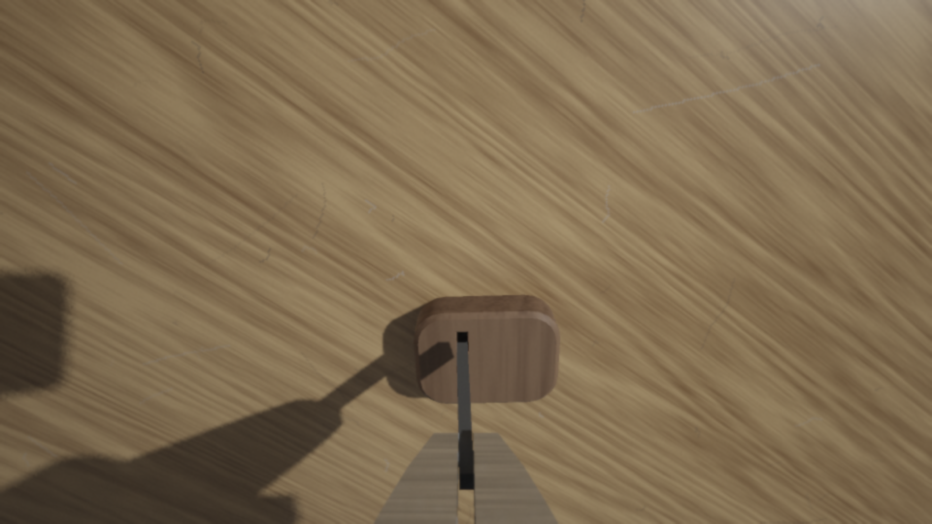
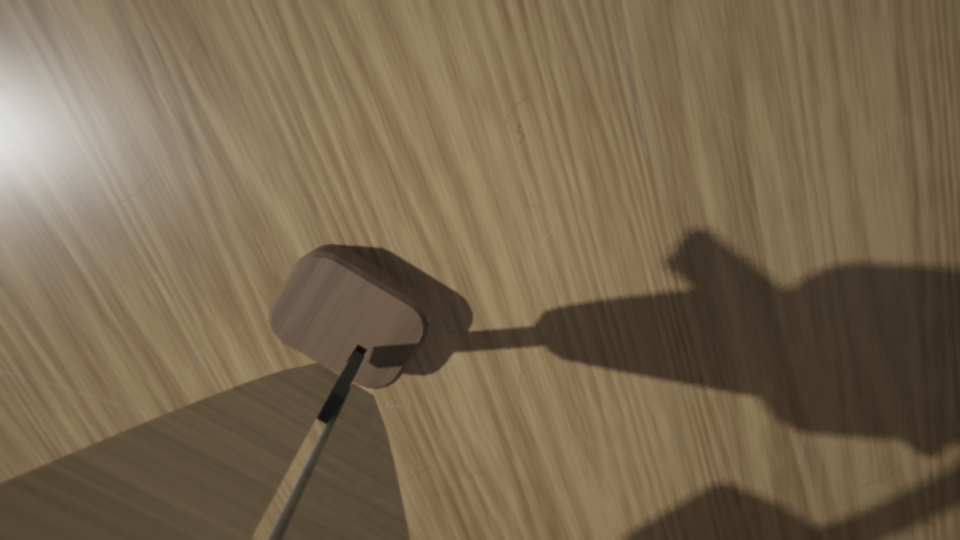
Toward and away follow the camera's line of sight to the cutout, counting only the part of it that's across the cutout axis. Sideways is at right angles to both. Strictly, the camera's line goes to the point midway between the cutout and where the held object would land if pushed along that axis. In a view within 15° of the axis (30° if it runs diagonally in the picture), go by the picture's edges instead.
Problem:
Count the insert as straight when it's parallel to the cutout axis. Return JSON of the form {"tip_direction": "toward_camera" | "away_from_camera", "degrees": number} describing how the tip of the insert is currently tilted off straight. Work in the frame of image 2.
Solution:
{"tip_direction": "away_from_camera", "degrees": 13}
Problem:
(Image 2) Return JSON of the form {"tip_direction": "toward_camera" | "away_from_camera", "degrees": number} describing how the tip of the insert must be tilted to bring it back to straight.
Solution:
{"tip_direction": "toward_camera", "degrees": 13}
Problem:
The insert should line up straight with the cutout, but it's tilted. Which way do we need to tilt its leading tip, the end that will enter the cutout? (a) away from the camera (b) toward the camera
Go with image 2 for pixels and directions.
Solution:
b
